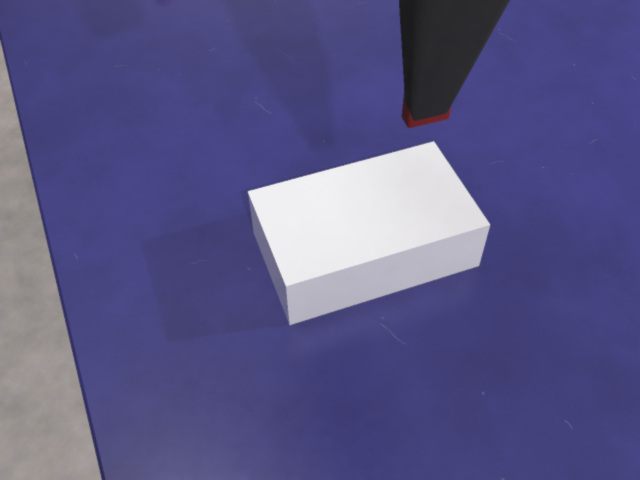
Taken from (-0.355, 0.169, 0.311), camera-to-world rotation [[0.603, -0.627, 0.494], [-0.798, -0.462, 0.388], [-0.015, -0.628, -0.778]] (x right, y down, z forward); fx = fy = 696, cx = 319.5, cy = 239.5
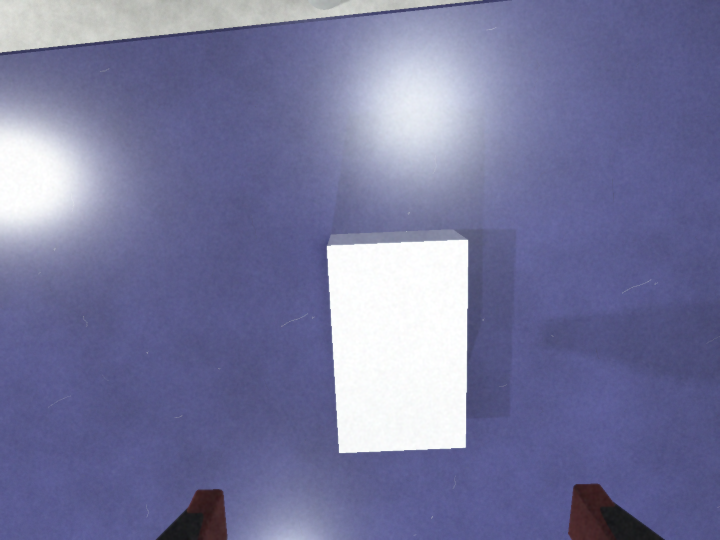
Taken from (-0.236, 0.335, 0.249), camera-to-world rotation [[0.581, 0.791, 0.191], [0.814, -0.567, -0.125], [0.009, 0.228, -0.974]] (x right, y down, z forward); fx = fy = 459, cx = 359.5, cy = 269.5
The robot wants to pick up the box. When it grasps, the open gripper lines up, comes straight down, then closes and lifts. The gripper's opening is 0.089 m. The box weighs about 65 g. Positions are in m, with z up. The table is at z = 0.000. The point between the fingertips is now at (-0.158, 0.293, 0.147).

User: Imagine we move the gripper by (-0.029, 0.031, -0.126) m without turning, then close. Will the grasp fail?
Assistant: No.
